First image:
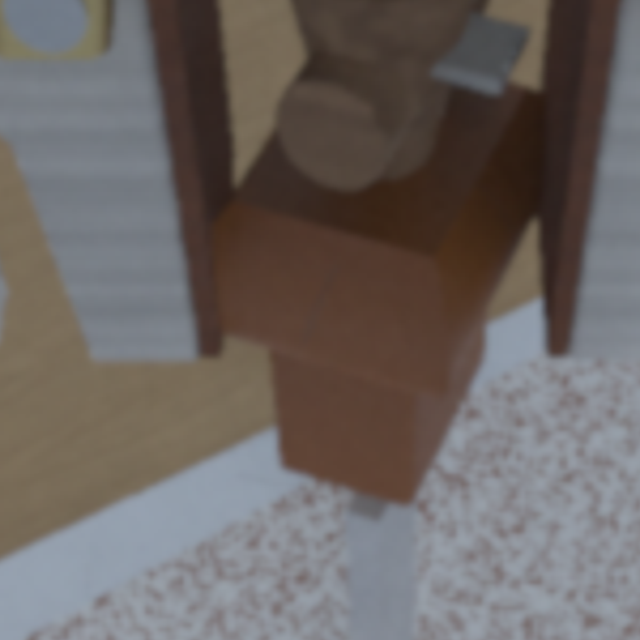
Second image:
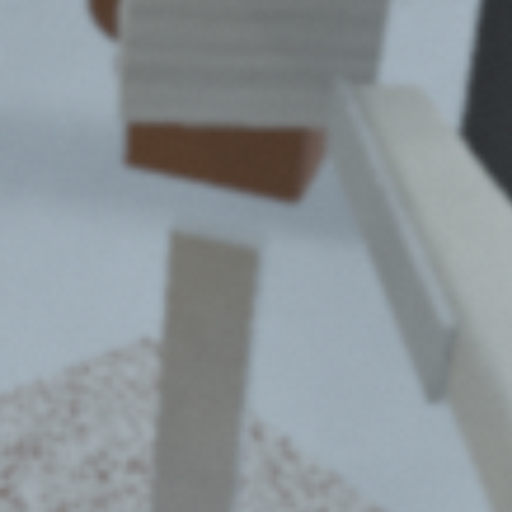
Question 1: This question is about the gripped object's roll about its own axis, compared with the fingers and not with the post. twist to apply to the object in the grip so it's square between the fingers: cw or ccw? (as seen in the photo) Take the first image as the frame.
ccw
